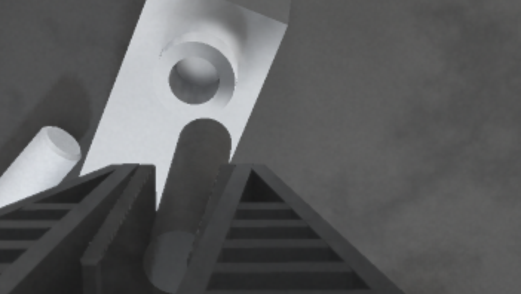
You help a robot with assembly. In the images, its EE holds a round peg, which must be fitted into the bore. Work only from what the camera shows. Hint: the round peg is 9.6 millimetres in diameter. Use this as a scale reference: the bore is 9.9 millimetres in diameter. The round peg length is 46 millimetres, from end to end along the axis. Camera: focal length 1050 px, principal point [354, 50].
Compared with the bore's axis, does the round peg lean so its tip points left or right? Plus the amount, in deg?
left, 1 deg

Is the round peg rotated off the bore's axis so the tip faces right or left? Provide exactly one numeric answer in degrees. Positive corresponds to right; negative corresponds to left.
-1

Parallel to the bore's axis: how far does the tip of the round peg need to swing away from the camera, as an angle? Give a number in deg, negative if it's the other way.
-2

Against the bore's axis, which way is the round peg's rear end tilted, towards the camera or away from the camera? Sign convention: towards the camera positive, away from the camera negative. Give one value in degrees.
+2

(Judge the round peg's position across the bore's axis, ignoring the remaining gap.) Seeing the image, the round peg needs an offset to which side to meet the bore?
The left

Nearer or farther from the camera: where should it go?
nearer

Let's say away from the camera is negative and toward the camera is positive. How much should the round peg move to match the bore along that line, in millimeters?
+4.1 mm

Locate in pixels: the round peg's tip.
[204, 143]

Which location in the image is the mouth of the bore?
[194, 80]

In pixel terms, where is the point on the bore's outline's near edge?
[201, 58]

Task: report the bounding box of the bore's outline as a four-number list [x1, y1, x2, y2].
[168, 56, 219, 104]

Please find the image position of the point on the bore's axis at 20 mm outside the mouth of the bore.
[180, 117]

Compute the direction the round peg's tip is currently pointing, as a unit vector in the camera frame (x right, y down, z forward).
[-0.06, -0.28, 0.96]

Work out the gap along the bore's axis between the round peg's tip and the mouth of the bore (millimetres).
18.1 mm

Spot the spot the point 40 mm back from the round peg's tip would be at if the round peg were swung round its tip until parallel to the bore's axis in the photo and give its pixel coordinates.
[174, 249]

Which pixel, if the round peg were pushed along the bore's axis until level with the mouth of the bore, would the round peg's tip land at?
[214, 108]
